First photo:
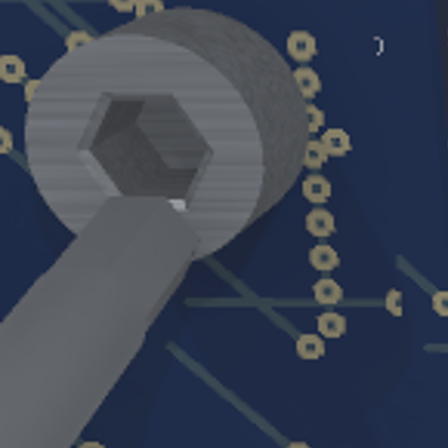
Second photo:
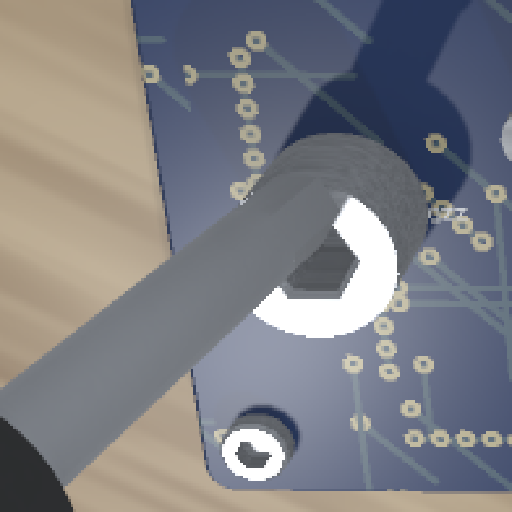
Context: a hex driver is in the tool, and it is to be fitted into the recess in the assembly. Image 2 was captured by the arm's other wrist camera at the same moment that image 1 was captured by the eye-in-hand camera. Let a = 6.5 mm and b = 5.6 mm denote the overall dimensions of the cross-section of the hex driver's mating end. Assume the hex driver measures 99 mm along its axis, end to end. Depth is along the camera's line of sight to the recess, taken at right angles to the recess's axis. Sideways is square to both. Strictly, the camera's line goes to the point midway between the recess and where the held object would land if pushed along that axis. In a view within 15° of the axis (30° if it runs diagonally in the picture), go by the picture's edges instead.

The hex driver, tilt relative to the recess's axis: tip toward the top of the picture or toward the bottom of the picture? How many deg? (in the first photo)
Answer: Up, 10.5°

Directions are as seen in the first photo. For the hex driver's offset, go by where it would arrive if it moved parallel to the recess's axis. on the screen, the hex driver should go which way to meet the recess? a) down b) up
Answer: b

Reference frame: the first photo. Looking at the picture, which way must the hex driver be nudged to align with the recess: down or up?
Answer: Up
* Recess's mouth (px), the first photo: x=144, y=152
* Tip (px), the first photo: x=148, y=235
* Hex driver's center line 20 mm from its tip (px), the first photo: x=15, y=409
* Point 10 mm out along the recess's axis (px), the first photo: x=75, y=196
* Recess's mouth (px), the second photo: x=309, y=260
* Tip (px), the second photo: x=301, y=208
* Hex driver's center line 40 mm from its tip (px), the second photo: x=40, y=431
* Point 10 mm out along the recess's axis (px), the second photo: x=263, y=329
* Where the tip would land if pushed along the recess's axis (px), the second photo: x=303, y=205
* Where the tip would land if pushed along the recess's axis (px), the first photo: x=152, y=233
